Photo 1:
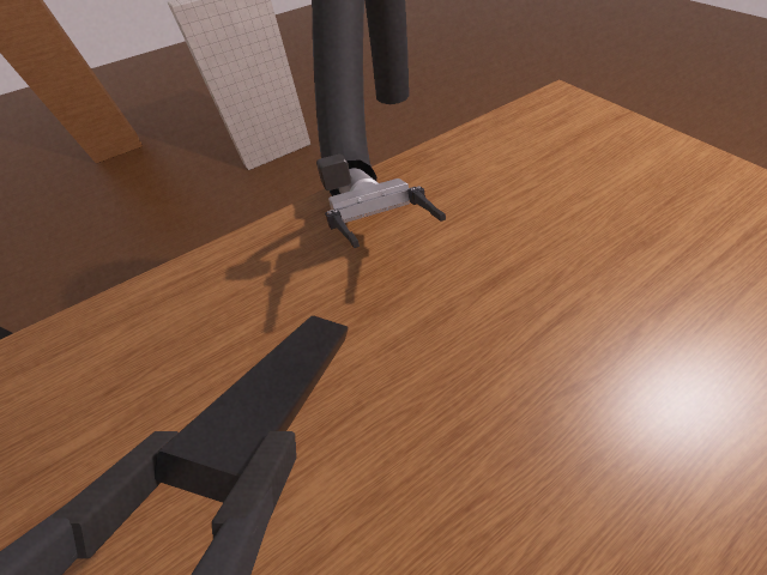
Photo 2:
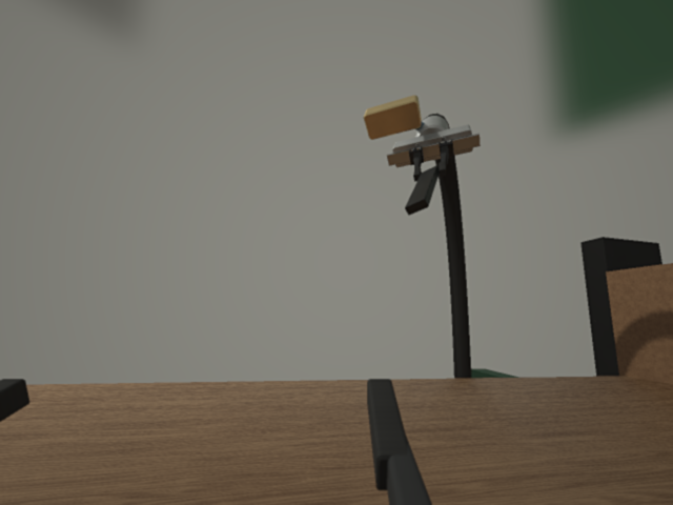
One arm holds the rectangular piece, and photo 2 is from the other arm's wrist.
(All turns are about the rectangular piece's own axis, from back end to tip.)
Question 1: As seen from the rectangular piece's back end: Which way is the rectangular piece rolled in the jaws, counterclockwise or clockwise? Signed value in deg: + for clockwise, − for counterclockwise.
17
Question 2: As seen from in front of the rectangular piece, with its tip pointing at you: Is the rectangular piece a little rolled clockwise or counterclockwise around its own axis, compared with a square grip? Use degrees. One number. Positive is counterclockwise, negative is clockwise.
17
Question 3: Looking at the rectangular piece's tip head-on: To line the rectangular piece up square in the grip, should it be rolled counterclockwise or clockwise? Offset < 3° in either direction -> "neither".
clockwise
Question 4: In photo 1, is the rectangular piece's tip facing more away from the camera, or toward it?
away
